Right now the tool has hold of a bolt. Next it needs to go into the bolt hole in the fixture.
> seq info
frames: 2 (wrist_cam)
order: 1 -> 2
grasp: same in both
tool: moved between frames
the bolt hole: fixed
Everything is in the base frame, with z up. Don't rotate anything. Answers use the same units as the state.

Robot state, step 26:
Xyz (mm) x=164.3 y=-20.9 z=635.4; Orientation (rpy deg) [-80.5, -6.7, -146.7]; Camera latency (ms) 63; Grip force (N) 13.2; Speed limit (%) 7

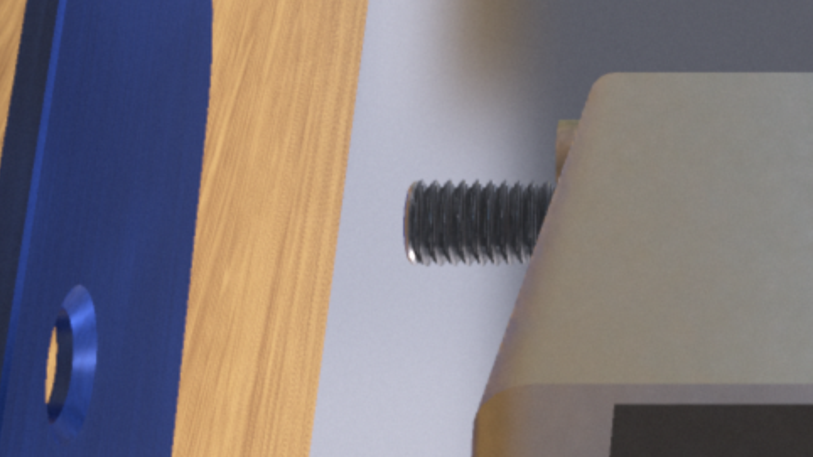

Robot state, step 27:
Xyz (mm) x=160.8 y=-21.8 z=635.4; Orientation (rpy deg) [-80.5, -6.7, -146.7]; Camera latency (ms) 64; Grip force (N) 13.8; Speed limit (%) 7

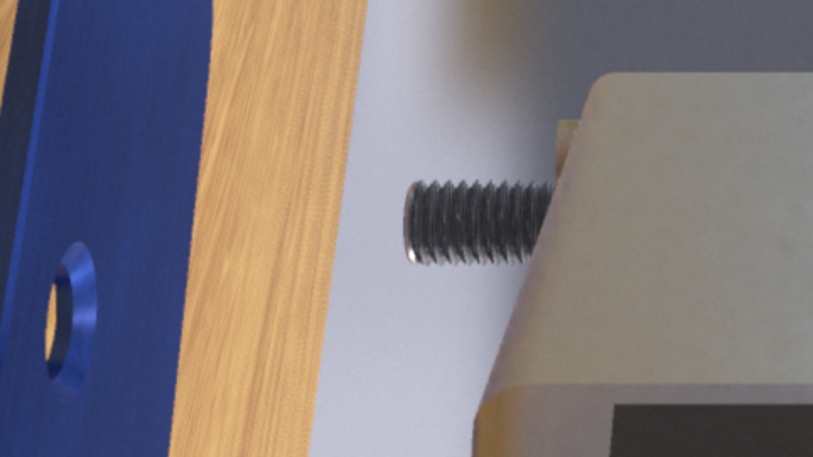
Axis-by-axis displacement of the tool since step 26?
x=-3.5 y=-0.9 z=0.0

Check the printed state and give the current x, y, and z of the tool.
x=160.8 y=-21.8 z=635.4

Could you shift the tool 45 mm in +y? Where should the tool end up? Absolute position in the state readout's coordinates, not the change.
x=160.8 y=23.2 z=635.4

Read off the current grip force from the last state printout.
13.8 N
